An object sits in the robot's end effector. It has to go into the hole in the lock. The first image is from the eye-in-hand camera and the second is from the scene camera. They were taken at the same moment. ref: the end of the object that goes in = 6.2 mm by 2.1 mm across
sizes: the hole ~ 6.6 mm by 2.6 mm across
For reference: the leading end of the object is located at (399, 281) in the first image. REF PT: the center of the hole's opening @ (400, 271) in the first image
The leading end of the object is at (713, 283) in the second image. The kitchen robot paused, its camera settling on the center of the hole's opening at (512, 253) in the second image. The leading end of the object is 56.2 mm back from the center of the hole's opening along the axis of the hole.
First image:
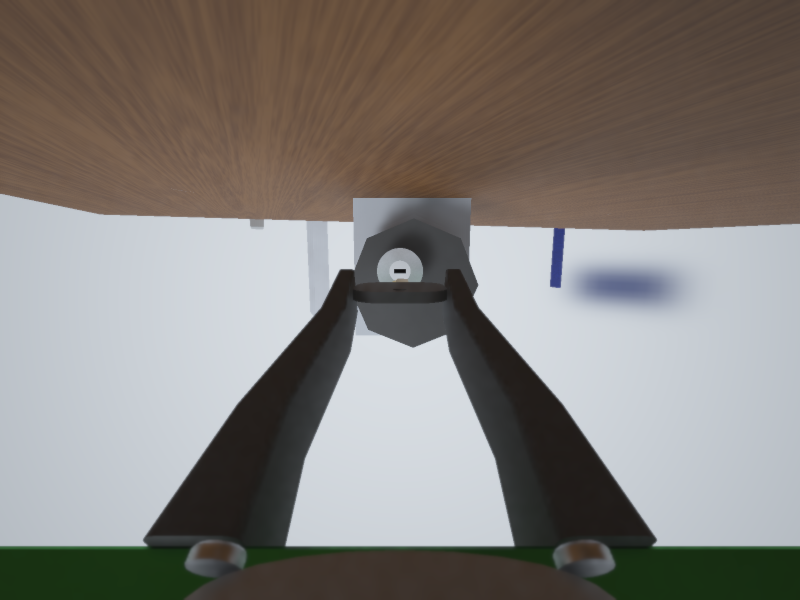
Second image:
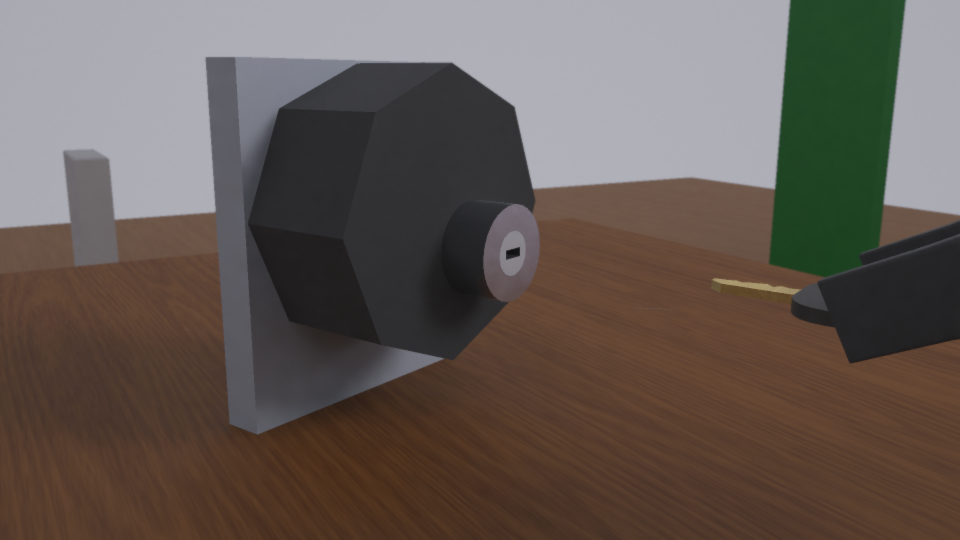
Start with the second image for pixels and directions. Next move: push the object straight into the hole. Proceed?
Yes. It's lined up and straight, so guide it straight in.
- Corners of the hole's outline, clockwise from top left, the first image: (394, 269), (405, 269), (405, 273), (394, 273)
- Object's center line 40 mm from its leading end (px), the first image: (399, 294)
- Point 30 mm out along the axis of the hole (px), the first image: (400, 275)
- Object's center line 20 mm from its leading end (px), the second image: (801, 297)
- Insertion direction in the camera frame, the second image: [-0.81, -0.13, 0.58]
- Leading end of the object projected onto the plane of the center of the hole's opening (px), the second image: (512, 253)
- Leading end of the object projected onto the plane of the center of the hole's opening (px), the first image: (400, 271)
